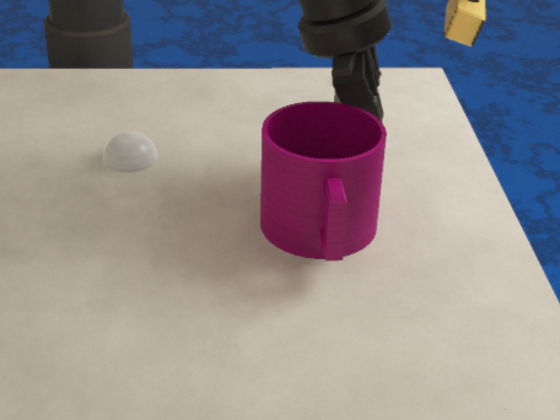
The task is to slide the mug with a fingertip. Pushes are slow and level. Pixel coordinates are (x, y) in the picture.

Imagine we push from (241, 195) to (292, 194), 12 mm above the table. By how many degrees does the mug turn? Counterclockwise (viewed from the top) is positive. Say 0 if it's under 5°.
-14
